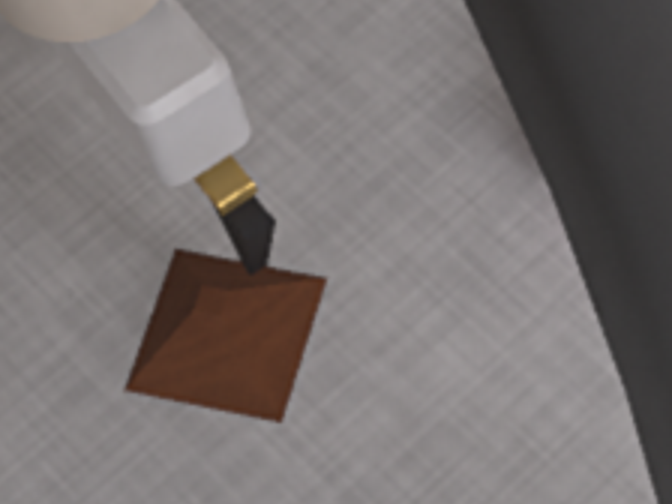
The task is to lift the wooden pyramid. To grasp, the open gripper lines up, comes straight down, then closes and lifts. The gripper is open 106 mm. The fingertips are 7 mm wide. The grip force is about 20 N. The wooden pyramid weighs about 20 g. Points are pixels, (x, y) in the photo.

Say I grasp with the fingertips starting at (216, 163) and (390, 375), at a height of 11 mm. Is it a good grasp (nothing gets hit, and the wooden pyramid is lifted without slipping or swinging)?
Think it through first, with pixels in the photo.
Way in: clear.
Between the pads: nothing. They close 3 mm short of it.
Answer: No.
